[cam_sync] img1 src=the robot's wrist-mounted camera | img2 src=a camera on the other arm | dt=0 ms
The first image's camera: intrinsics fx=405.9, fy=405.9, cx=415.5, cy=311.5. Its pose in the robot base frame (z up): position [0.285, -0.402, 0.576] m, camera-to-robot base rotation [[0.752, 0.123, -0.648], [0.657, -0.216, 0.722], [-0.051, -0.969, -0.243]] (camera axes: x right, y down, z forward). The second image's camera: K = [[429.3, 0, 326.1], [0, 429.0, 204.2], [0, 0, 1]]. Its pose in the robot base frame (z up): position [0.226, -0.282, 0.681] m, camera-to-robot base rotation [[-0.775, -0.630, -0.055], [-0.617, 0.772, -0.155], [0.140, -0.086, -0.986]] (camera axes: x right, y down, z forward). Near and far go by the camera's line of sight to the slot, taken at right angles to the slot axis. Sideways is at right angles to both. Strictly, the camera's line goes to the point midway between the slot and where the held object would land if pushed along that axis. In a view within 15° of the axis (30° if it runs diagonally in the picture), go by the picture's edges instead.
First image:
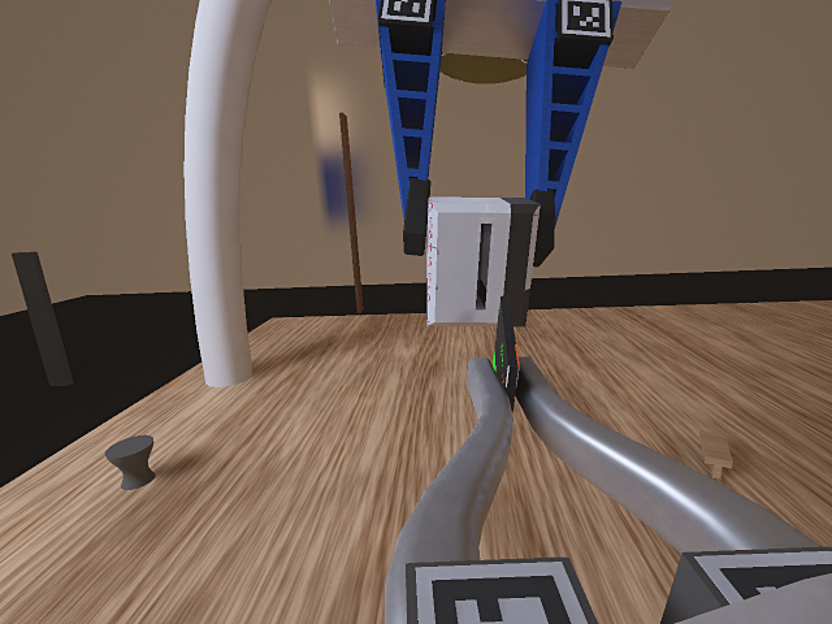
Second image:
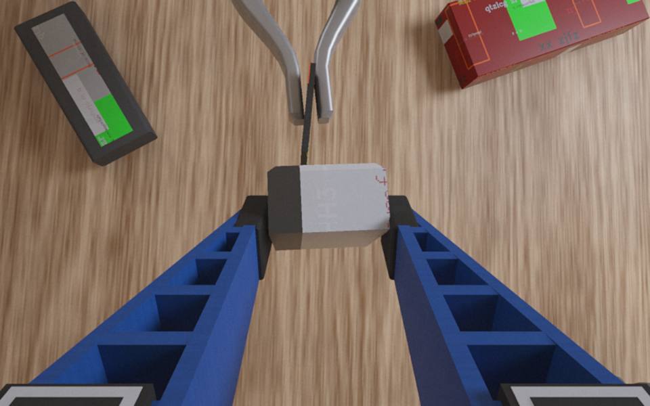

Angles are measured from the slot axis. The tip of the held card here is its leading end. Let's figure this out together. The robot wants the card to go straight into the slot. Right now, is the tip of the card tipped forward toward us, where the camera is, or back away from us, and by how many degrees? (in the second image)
Forward toward us, 5.7 degrees.

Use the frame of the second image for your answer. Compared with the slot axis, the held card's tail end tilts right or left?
Right

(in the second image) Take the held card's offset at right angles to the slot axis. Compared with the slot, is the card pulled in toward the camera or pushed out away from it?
Pushed out
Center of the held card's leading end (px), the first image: (499, 336)
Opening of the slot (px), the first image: (483, 268)
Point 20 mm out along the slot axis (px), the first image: (496, 292)
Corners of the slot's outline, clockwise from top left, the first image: (481, 223), (491, 223), (485, 310), (475, 310)
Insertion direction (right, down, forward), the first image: [0.00, -0.37, 0.93]
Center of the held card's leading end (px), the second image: (303, 167)
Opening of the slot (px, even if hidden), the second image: (320, 180)
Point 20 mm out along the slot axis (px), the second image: (317, 116)
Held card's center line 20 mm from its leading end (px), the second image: (308, 113)
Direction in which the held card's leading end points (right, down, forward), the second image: [-0.07, 0.95, -0.31]
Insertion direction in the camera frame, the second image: [0.05, 0.98, -0.21]
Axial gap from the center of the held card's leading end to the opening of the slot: 0.009 m
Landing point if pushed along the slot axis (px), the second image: (304, 194)
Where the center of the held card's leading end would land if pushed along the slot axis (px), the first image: (493, 322)
